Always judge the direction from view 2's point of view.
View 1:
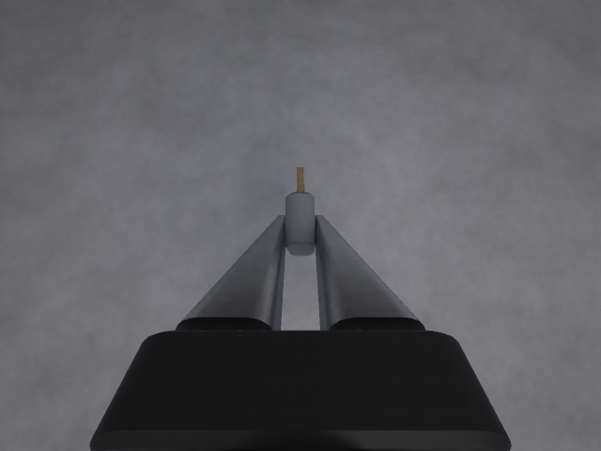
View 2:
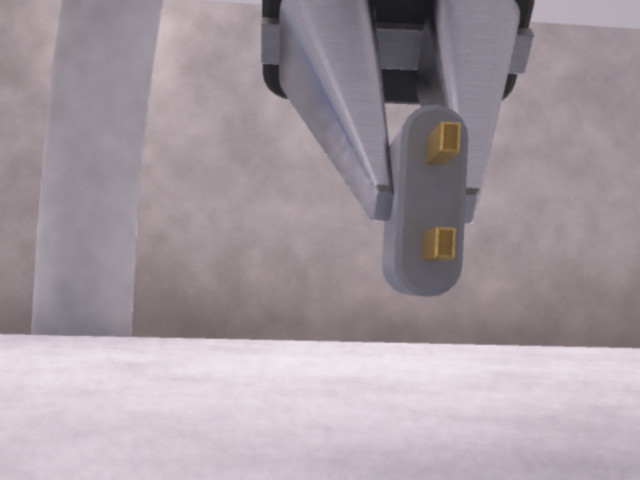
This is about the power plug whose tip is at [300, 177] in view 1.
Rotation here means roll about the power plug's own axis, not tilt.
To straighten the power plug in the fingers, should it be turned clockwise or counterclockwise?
counterclockwise

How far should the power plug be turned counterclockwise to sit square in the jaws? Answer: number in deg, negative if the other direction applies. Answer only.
2
